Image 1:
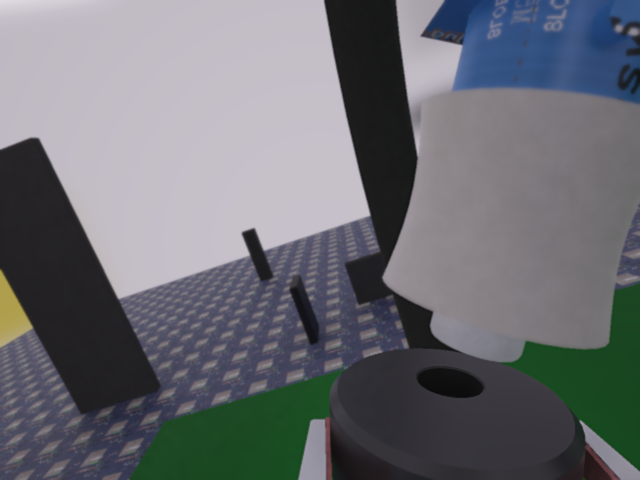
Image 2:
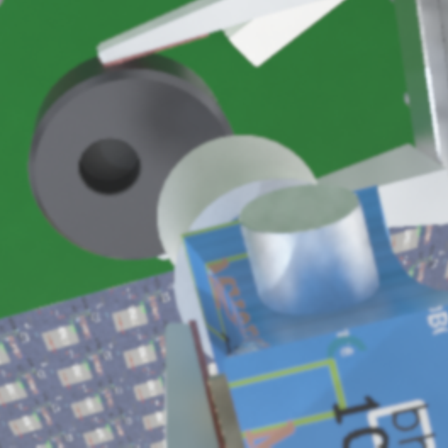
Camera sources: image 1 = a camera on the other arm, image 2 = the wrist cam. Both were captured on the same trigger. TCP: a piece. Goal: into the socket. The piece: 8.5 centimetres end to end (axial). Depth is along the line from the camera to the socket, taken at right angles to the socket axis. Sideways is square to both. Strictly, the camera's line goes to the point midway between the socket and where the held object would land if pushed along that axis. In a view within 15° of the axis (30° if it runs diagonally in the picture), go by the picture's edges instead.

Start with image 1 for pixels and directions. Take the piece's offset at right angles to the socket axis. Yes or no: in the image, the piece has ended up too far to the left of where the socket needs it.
No
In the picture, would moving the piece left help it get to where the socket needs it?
Yes
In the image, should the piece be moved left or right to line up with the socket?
Left
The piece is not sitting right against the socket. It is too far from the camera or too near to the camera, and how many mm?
Too near to the camera, by 27.0 mm.
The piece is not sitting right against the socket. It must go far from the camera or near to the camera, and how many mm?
Far from the camera, by 27.0 mm.
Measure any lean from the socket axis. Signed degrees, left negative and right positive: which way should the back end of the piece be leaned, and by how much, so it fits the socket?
-11°
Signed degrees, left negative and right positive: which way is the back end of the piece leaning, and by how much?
+11°
